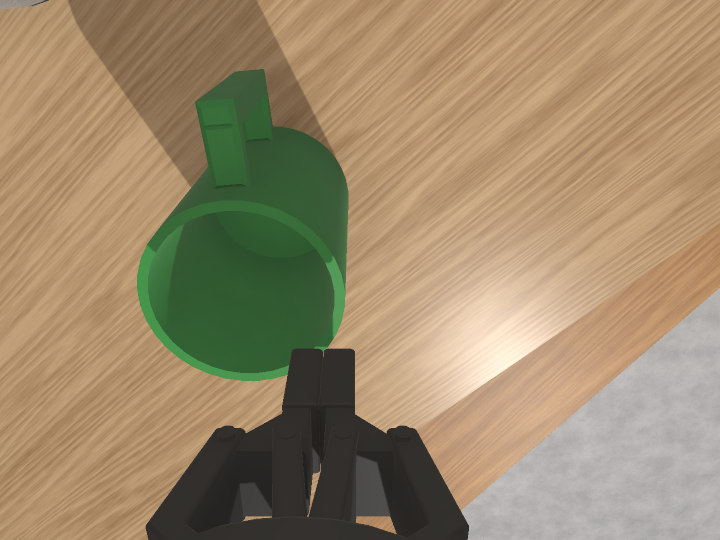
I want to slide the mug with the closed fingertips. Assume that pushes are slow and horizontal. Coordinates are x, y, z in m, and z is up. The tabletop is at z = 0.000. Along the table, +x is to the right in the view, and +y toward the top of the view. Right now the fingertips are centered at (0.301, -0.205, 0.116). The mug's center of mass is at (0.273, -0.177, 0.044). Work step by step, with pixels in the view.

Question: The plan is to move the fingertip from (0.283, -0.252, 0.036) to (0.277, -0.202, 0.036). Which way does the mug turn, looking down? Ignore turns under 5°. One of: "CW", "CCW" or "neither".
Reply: Center of mass: (262, 218)
Path: (297, 356) to (278, 263)
Looking along the push, its line passes 0.001 m right of the center of mass.
That leaves almost no lever to turn it.
Answer: neither
